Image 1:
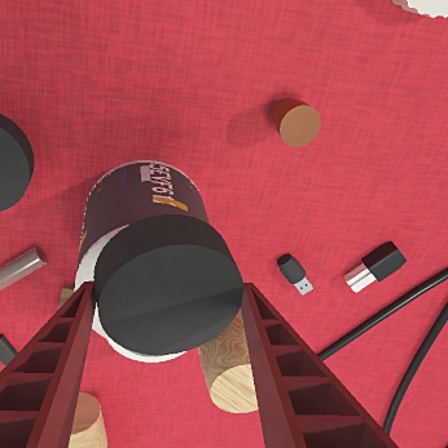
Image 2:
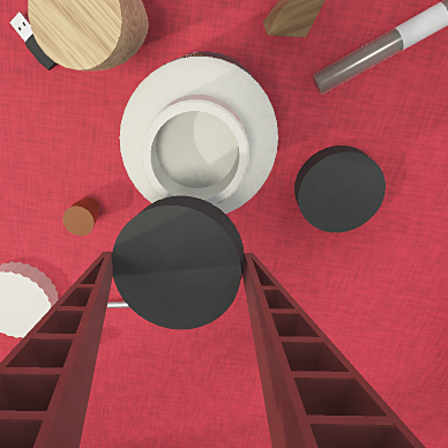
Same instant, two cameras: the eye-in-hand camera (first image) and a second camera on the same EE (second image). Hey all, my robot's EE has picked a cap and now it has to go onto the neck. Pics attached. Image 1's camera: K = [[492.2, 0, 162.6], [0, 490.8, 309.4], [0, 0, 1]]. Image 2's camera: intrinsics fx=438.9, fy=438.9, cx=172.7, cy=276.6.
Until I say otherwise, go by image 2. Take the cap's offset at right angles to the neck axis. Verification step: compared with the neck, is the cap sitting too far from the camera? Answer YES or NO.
YES
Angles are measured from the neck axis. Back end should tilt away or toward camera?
away
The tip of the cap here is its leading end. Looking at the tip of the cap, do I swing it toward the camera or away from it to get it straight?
Toward
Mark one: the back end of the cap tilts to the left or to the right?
left
